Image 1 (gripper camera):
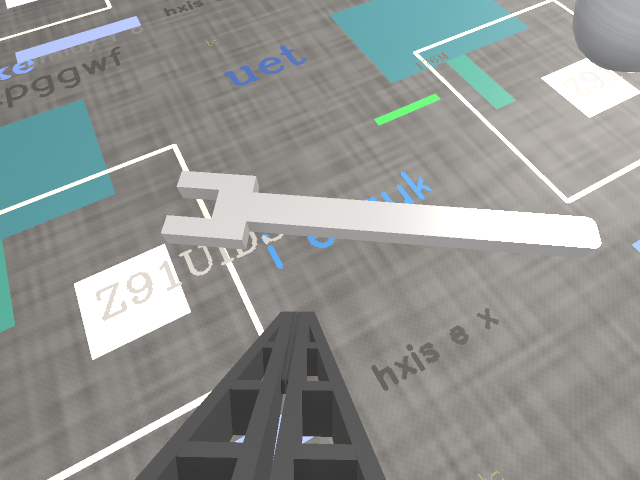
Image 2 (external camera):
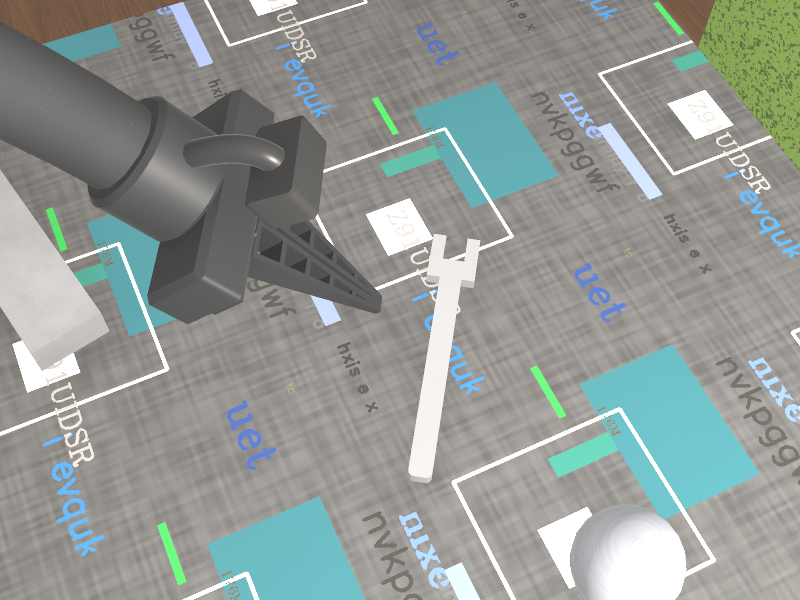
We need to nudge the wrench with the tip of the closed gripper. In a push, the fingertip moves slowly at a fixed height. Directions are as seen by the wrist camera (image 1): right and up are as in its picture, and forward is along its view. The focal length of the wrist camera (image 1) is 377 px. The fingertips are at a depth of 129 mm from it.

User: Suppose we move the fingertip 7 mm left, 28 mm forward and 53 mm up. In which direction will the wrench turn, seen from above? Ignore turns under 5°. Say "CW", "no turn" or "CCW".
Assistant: CW
